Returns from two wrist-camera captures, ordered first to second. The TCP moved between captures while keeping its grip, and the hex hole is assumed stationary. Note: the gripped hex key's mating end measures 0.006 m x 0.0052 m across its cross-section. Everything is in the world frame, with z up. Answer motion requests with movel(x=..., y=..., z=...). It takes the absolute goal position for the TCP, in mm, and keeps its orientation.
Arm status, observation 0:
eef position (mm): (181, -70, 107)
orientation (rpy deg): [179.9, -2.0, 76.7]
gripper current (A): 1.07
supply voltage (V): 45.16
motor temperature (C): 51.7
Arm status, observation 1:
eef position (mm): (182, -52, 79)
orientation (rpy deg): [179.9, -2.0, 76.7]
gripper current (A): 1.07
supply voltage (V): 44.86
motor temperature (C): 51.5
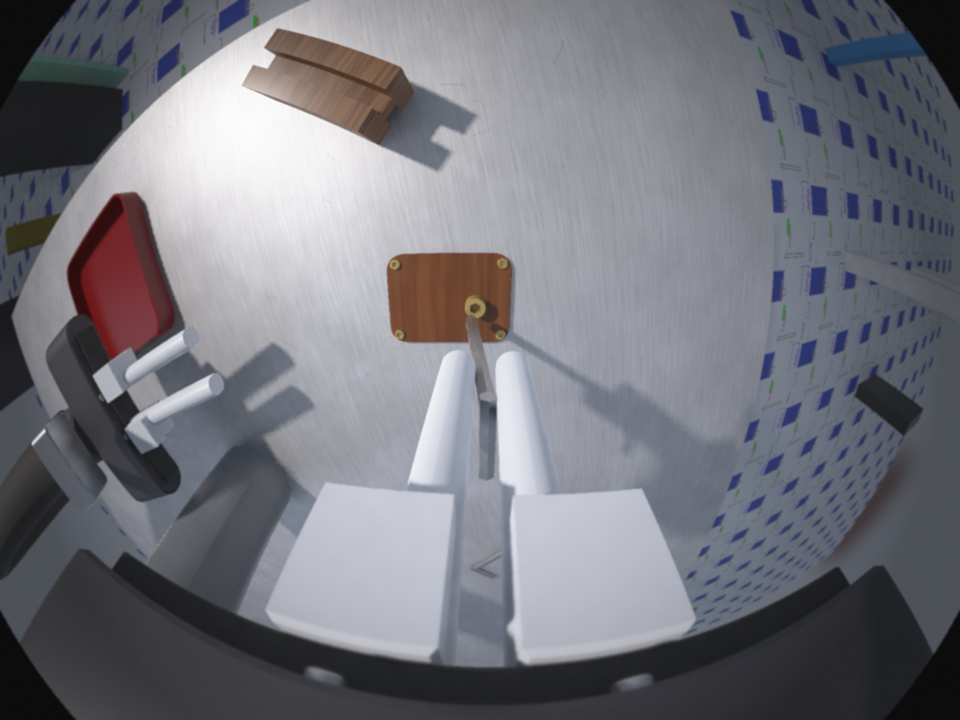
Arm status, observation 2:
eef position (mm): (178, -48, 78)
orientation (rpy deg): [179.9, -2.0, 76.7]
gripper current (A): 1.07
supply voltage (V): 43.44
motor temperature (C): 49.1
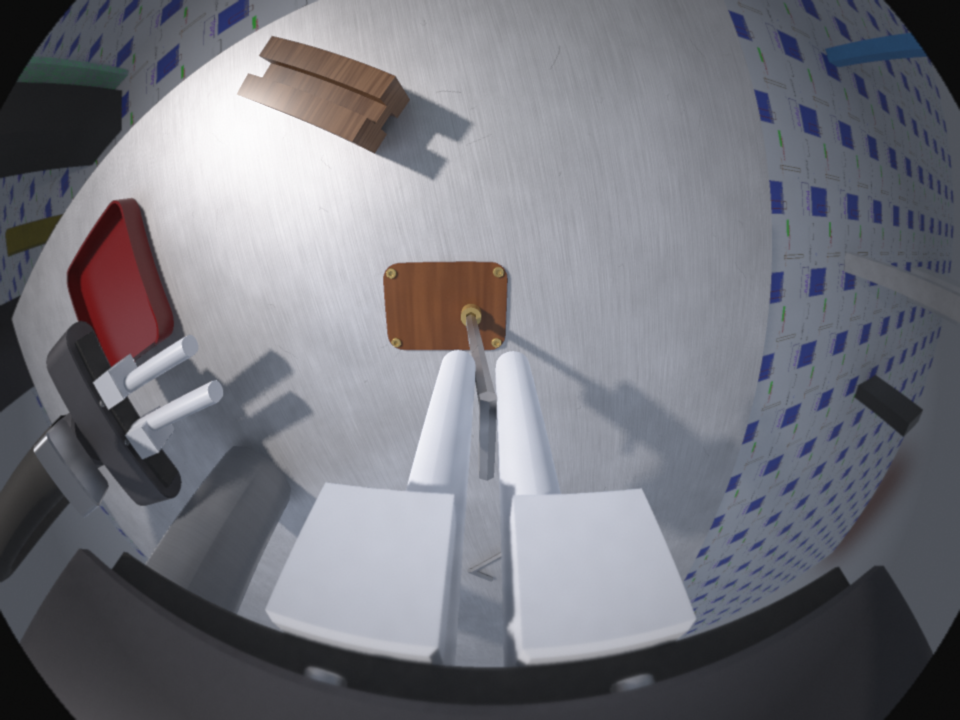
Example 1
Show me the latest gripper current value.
1.07 A
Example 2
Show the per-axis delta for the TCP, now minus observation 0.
(-3, 22, -29)
